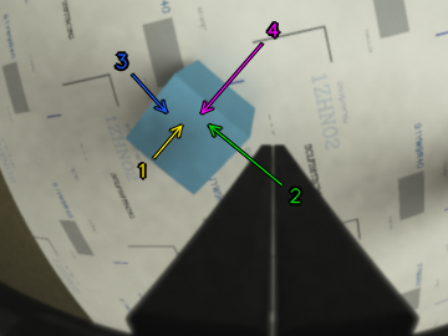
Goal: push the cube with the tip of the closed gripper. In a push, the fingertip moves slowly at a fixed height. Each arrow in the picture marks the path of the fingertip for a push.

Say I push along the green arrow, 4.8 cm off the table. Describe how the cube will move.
It slides, and turns counterclockwise by about 30° (seen from above).
